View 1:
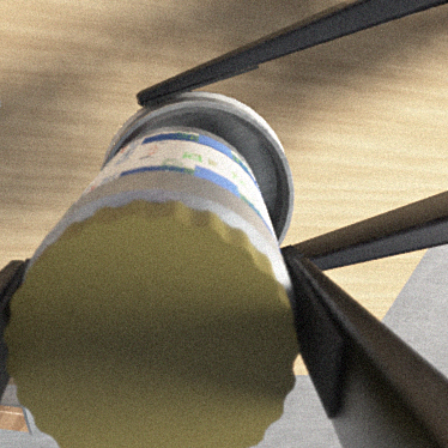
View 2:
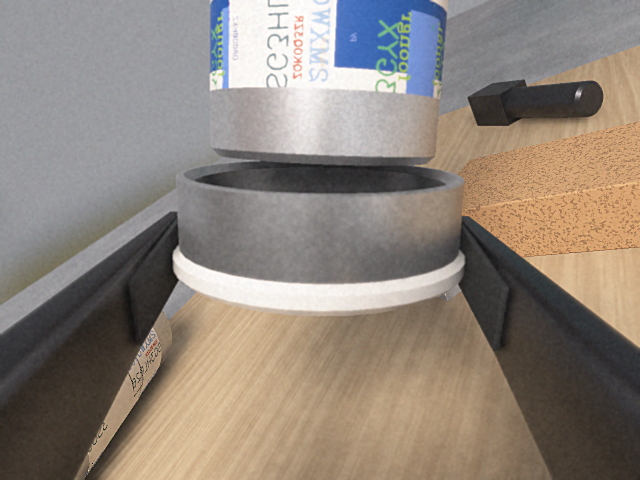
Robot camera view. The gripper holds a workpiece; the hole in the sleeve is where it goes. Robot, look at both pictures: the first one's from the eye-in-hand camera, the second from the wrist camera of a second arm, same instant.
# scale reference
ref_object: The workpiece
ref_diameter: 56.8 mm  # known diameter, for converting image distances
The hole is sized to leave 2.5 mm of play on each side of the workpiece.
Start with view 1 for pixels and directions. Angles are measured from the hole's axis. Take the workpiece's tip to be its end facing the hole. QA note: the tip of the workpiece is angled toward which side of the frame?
Right
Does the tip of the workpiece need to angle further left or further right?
Further left
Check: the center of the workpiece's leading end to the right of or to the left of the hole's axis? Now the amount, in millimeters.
left, 6 mm
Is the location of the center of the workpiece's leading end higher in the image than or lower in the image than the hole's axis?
lower
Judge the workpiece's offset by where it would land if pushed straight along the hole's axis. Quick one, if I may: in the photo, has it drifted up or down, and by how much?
Down, 1 mm
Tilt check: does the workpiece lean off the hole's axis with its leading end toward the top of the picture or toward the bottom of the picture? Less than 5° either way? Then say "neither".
neither
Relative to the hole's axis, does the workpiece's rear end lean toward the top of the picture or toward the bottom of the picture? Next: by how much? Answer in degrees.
up, 1°
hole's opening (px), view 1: (195, 203)
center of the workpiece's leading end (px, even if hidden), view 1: (177, 208)
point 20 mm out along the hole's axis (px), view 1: (197, 218)
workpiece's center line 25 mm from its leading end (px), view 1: (174, 228)
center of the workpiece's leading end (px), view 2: (322, 158)
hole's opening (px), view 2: (320, 172)
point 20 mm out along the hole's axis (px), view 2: (321, 89)
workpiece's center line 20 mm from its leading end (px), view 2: (325, 77)
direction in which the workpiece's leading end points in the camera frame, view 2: [-0.04, 0.98, 0.20]
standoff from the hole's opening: 3 mm
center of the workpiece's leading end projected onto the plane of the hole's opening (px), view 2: (322, 170)
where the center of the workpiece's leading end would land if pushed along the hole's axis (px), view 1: (177, 206)
